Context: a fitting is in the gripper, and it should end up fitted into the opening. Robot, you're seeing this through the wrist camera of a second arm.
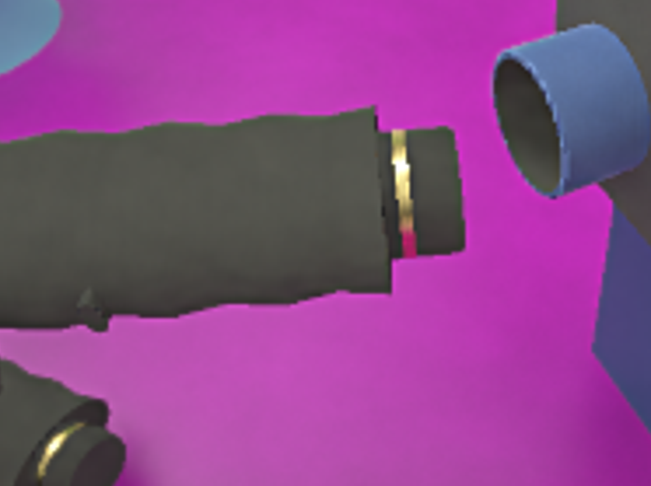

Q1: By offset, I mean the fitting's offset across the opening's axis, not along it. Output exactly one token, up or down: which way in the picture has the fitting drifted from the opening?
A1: down

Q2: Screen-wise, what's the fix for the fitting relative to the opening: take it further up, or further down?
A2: Take it further up on the screen.

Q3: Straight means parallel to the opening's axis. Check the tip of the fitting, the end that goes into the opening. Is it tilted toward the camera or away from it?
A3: Toward the camera

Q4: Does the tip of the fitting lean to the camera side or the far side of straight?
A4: It leans to the camera side, by 13.6°.

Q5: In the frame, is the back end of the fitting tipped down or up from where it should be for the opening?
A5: up

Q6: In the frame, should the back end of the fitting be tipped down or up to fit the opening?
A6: down

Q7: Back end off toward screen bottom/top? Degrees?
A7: Toward screen top, 14.7°
